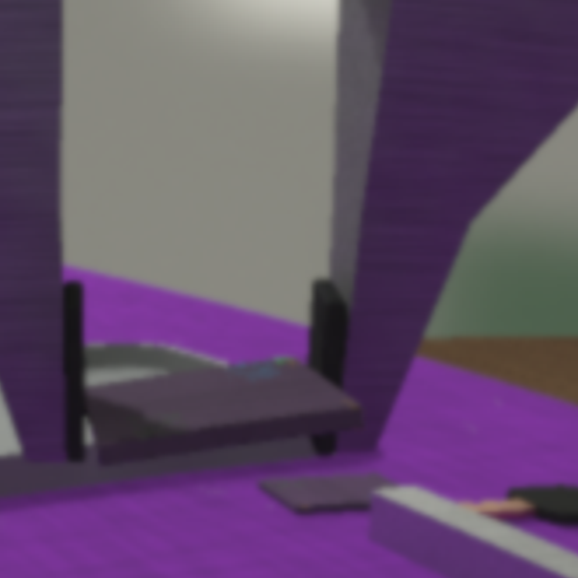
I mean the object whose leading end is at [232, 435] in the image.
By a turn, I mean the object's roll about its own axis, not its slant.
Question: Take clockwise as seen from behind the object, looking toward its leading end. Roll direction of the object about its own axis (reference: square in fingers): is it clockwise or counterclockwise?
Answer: Clockwise
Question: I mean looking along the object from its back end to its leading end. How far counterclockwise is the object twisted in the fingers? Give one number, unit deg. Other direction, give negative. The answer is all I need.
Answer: -7
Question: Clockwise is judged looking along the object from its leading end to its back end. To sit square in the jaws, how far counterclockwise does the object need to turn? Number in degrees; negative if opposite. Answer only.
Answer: -7
